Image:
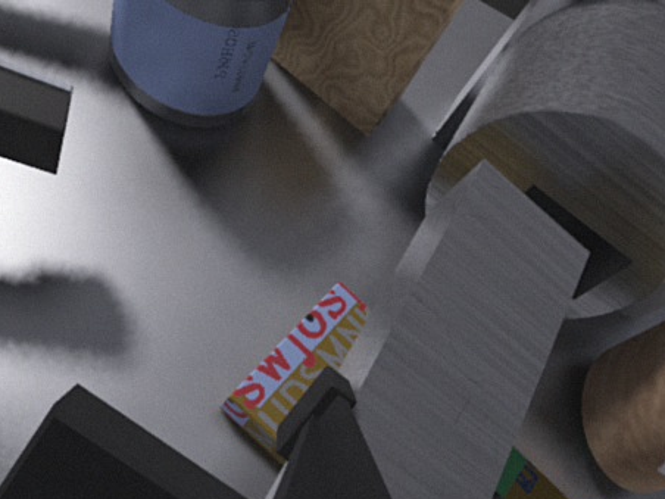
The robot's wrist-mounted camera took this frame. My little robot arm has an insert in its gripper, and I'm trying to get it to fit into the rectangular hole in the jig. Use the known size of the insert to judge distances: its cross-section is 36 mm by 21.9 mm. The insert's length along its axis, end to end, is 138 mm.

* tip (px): (506, 229)
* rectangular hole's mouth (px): (555, 245)
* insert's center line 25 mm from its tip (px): (474, 297)
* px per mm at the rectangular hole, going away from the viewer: 2.7
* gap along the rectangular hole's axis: 22.5 mm
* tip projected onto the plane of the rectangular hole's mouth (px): (533, 175)

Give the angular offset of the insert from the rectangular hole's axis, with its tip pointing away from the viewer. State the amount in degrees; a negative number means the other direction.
0

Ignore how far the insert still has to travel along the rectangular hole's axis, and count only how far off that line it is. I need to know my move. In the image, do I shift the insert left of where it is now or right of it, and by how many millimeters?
Right of it, 13.7 mm

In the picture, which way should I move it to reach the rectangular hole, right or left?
right

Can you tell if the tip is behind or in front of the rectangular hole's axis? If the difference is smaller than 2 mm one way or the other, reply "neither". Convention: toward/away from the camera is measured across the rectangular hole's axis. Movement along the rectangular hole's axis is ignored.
in front

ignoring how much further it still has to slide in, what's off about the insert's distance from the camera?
it's too close

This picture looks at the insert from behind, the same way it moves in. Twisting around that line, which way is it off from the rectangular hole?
Clockwise.

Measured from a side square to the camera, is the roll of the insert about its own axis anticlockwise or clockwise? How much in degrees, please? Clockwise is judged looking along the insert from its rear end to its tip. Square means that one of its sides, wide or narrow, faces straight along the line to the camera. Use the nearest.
24° clockwise
